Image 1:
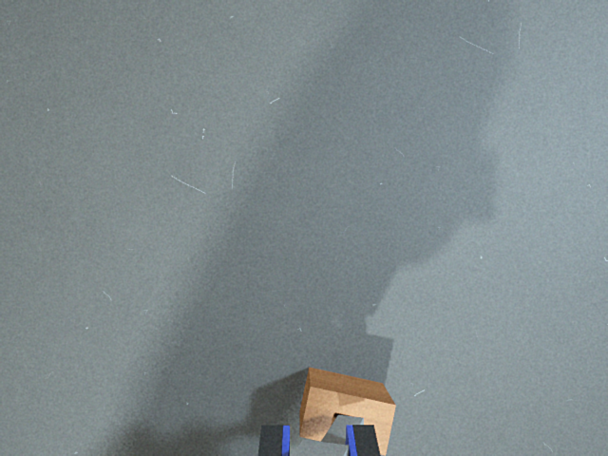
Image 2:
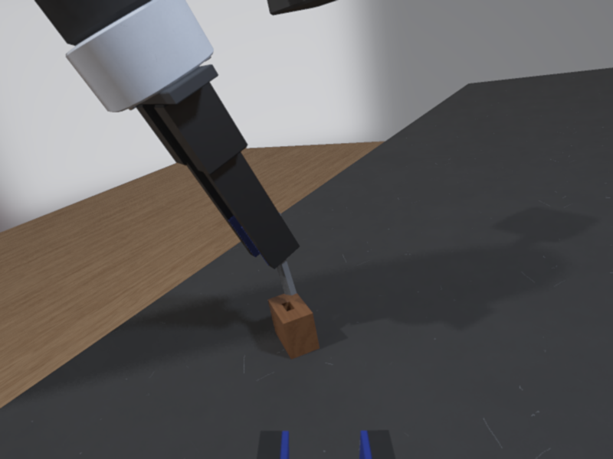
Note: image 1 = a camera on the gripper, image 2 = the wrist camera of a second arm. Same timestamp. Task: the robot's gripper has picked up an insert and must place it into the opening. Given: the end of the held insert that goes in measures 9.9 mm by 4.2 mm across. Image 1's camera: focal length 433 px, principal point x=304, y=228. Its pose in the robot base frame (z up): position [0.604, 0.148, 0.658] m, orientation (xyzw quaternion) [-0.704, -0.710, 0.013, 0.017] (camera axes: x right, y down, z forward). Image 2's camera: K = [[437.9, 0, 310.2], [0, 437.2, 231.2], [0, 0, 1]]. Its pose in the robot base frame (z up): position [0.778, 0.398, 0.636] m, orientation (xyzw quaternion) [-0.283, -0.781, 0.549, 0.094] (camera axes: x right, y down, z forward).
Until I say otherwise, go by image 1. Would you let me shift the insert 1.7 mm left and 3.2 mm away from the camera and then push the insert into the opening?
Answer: Not yet. Tilt the insert's back end 16 degrees right and 7 degrees away from the camera, pivoting on its leading end. Roll it 13 degrees clockwise, as seen from its back end. Then make that move, and slide it straight in.
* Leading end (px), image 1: x=350, y=421
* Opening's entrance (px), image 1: x=346, y=422
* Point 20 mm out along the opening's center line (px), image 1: x=352, y=445
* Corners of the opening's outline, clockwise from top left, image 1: x=334, y=412, x=361, y=418, x=358, y=432, x=331, y=426
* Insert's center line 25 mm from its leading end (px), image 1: x=335, y=448
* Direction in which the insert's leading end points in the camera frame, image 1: [0.30, 0.08, 0.95]
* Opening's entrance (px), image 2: x=288, y=306
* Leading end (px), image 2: x=290, y=293
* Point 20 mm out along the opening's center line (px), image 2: x=282, y=280
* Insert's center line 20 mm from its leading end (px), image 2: x=281, y=265
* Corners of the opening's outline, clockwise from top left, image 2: x=281, y=303, x=289, y=301, x=294, y=308, x=286, y=311
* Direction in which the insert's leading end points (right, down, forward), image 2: [0.29, 0.95, 0.10]
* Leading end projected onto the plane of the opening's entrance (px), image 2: x=293, y=304
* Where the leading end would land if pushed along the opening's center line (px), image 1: x=348, y=413
